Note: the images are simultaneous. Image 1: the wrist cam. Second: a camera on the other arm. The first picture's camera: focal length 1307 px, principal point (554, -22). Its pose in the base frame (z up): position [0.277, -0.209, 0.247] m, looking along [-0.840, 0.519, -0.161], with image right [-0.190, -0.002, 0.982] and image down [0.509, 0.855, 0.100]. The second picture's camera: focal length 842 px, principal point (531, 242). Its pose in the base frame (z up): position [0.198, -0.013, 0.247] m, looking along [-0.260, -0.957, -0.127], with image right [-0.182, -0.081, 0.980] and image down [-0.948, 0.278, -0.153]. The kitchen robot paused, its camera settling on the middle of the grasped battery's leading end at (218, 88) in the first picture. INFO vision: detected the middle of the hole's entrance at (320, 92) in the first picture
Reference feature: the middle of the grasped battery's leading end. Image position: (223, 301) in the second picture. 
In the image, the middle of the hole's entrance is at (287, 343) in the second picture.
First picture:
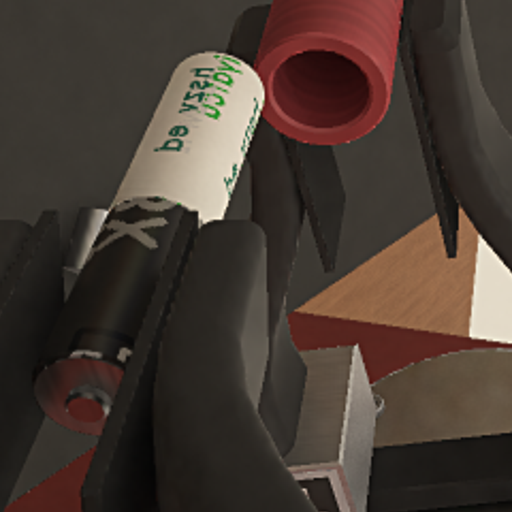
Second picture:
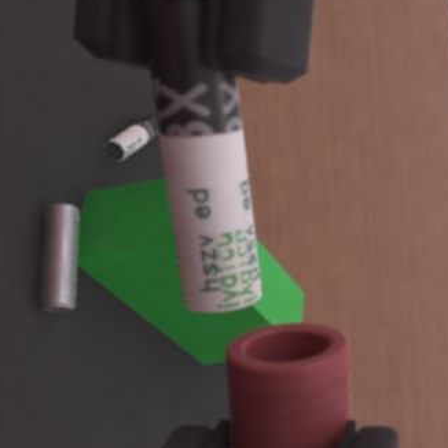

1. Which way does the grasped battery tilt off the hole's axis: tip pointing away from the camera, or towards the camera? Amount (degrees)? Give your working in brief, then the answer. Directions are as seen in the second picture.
Tip at (223, 301)
30 mm back along its center line: (195, 88)
If it were straight, that would be at (207, 88)
The difference has a component of 0.5 px away from the camera
At about 0.88 px/mm, that's 0.5 / 0.88 = 0.6 mm
Its tail end leans asin(0.6 / 30) = 1° that way, so its tip points towards the camera
Answer: Towards, 1°
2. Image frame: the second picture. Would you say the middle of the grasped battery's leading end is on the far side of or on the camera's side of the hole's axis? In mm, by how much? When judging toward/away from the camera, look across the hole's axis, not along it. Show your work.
The second picture: tip at (223, 301), hole at (287, 343)
The first picture: tip at (218, 88), hole at (320, 92)
Let g be the gap along the axis, d the offset away from the second picture's camera, and s the offset to the right in the second picture
s ≈ -8.2 mm
In the second picture it looks 6.7 mm out along the axis: 0.92 g + 0.39 d + 0.01 s = 6.7
In the first picture it looks 1.8 mm out along the axis: 0.6 g - 0.63 d - 0.49 s = 1.8
Solving: g = 4.2 mm, d = 7.5 mm
Answer: Far side, 7.5 mm
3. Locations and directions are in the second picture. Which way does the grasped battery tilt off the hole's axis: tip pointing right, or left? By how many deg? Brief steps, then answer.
Tip at (223, 301)
30 mm back along its center line: (195, 88)
If it were straight, that would be at (207, 88)
The difference has a component of 12.2 px left
At about 8.1 px/mm, that's 12.2 / 8.1 = 1.5 mm
Its tail end leans asin(1.5 / 30) = 3° that way, so its tip points right
Answer: Right, 3°
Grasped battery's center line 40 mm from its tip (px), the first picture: (106, 361)
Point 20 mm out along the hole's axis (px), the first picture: (296, 205)
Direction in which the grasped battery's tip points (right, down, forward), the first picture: [0.03, -0.52, 0.85]
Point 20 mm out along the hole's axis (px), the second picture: (280, 203)
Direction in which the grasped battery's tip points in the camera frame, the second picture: [0.02, 0.96, 0.28]
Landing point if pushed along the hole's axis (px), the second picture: (225, 328)
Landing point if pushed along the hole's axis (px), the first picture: (225, 67)
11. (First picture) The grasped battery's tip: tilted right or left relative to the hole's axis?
Right
